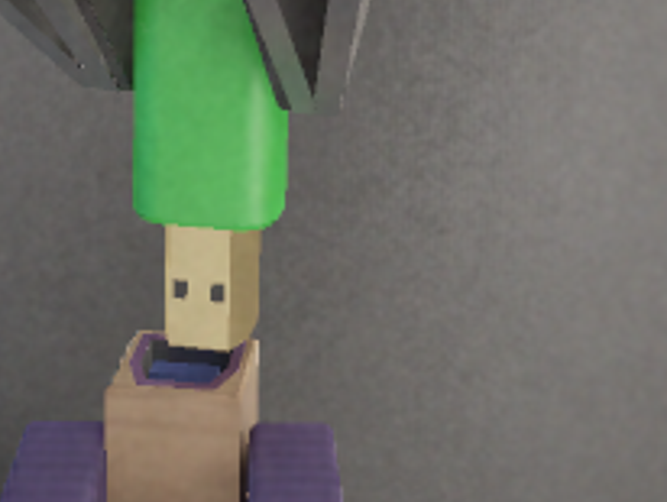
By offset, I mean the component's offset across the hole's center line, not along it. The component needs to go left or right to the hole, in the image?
Left
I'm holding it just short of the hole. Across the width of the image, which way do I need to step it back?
To the left.
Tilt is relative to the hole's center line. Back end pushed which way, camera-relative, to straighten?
Toward the camera.
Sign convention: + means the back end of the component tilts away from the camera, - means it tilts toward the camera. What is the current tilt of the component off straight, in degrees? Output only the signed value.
+3
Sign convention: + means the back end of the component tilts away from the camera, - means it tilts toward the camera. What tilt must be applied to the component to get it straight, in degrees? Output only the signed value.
-3
